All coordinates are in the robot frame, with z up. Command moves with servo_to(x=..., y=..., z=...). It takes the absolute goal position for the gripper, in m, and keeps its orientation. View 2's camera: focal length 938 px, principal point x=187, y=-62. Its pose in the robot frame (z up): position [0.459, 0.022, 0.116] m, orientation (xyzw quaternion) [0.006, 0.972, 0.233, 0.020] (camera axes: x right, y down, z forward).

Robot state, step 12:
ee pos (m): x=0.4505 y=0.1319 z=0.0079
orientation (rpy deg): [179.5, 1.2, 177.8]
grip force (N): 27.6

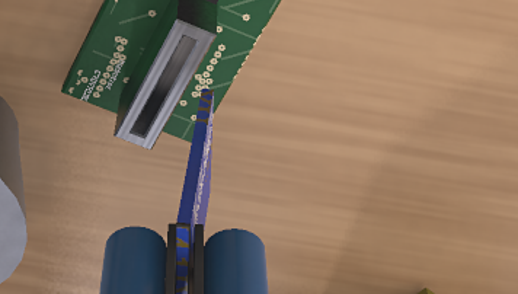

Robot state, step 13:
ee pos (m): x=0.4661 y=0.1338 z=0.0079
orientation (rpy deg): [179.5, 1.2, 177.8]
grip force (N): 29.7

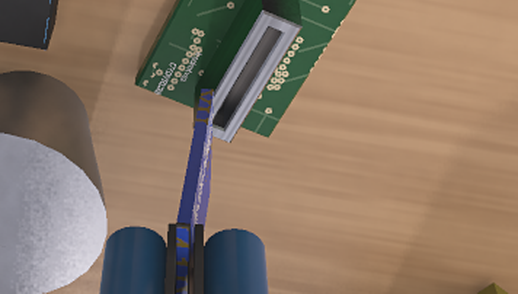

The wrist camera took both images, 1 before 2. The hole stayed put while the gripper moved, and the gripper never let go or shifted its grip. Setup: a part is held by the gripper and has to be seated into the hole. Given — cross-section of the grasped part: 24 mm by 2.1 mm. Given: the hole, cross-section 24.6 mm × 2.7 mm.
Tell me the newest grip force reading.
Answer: 29.7 N
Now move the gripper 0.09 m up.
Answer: servo_to(x=0.4661, y=0.1338, z=0.0979)
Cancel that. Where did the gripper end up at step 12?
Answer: x=0.4505 y=0.1319 z=0.0079
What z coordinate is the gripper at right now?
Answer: 0.0079
